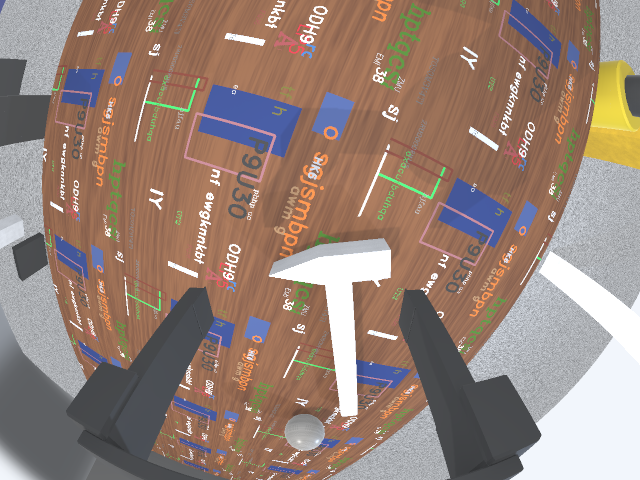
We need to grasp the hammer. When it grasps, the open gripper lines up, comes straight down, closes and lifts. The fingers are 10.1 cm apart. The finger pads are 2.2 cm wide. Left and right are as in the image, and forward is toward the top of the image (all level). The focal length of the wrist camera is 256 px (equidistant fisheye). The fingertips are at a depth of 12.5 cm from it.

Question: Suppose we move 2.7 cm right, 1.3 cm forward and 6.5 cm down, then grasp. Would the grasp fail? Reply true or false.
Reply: true

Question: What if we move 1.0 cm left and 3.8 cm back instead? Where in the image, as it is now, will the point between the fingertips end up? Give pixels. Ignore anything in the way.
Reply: (289, 358)
